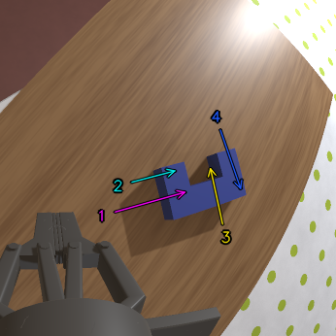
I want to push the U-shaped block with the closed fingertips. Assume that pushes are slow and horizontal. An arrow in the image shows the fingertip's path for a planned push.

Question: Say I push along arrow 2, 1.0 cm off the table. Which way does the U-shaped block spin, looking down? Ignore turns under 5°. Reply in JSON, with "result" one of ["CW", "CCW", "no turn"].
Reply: {"result": "CW"}
